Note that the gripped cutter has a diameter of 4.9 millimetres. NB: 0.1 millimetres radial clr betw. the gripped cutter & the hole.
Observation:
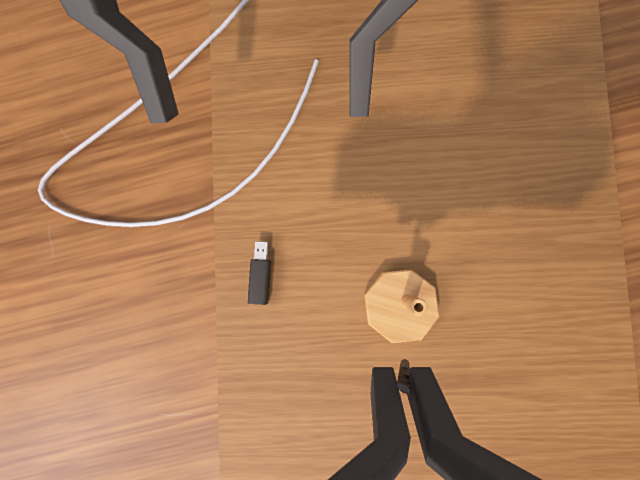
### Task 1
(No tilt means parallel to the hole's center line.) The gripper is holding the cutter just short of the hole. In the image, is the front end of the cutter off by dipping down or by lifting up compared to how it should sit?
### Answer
down
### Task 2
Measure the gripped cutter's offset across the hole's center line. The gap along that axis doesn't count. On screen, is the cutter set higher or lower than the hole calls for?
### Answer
lower
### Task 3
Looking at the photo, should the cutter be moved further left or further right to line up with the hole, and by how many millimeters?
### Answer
Further right, 8 mm
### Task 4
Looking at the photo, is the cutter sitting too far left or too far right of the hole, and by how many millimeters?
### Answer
Too far left, 8 mm
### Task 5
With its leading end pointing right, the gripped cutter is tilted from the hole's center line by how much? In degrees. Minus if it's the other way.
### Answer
10
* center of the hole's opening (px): (418, 307)
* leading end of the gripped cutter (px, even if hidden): (404, 363)
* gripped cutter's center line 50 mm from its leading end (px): (404, 378)
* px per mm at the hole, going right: 1.8
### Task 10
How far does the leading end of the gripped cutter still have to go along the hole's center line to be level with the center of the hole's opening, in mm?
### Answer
Can't tell exactly when looking along the axis: roughly 0 to 6 mm. A look from the side would help.
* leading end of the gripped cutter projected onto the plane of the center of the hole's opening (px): (404, 362)
